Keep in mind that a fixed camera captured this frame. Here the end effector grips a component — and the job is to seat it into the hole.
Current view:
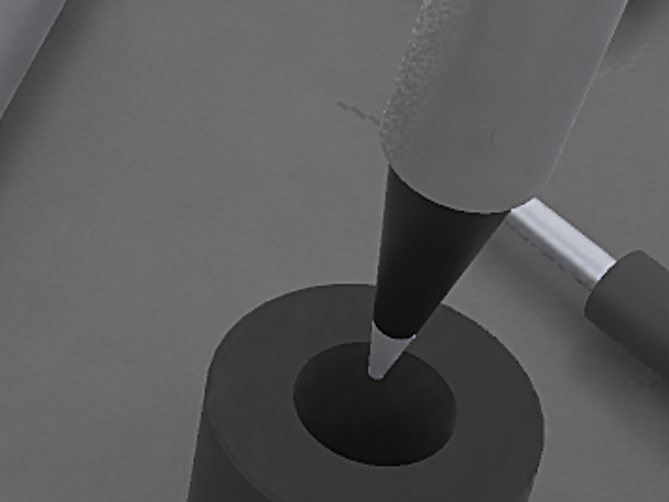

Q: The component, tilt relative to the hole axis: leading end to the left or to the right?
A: Left

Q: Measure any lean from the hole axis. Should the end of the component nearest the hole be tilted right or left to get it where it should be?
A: right

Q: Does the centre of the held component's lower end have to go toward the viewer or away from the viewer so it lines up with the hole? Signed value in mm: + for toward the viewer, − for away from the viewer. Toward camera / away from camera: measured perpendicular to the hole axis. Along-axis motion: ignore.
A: +3.0

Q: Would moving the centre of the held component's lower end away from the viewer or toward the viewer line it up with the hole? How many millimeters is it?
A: Toward, 3.0 mm

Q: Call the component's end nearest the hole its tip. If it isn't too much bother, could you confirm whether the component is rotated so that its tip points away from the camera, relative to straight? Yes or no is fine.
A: Yes

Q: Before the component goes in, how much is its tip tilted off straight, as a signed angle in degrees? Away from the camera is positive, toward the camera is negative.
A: +5°

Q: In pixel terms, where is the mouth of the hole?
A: (374, 402)

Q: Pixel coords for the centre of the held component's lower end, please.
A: (376, 372)

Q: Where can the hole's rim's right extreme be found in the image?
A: (456, 422)

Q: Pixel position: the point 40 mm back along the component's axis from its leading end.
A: (509, 35)

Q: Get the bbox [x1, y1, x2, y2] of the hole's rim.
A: [293, 342, 457, 466]

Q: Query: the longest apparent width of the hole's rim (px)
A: 166 px

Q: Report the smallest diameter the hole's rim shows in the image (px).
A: 120 px

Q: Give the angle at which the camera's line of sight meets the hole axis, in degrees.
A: 42 degrees

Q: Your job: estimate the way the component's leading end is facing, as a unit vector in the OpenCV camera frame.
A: [-0.07, 0.64, 0.76]

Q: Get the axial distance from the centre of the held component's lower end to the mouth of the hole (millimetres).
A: 0.2 mm

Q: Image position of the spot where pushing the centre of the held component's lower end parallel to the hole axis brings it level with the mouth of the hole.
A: (375, 374)
